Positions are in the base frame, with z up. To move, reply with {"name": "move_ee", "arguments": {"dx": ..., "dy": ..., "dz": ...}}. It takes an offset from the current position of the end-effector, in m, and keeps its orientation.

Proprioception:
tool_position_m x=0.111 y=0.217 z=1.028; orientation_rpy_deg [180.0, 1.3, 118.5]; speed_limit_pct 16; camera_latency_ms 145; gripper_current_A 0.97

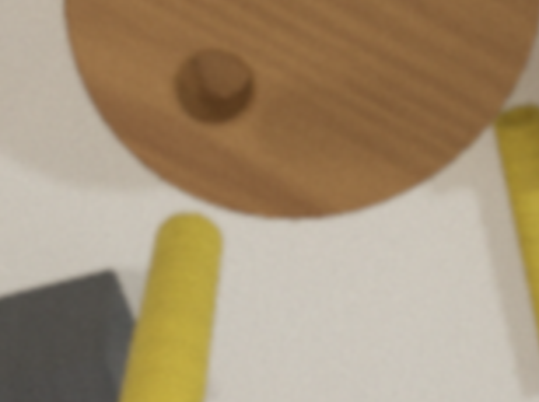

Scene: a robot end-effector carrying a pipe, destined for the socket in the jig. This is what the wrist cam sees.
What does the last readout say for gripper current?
0.97 A
